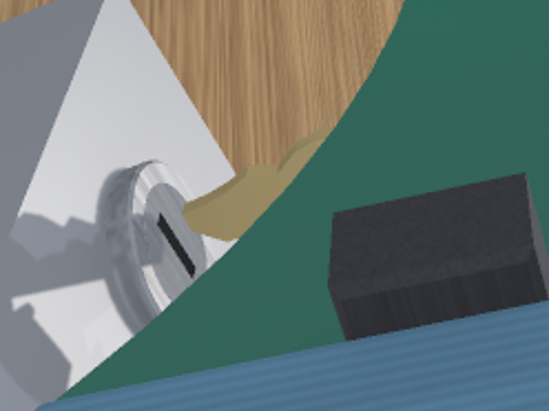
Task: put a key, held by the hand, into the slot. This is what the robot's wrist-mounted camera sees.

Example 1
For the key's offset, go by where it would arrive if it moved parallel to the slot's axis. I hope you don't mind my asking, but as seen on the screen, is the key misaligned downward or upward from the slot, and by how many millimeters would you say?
Upward, 2.5 mm
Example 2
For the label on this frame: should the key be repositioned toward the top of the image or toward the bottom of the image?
Bottom
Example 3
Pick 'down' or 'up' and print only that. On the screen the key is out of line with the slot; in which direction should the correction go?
down
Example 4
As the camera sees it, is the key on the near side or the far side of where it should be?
the near side
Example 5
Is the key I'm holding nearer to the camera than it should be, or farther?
It's nearer than it should be.
